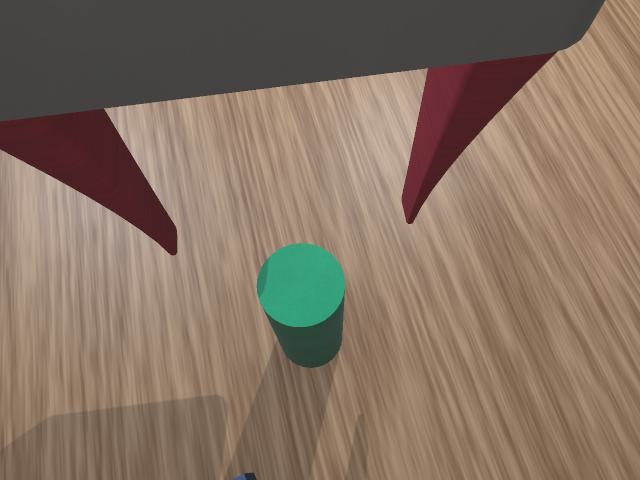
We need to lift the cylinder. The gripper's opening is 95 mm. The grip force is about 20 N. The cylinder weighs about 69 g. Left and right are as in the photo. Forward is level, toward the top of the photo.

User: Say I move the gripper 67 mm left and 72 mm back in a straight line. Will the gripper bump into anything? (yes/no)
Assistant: yes
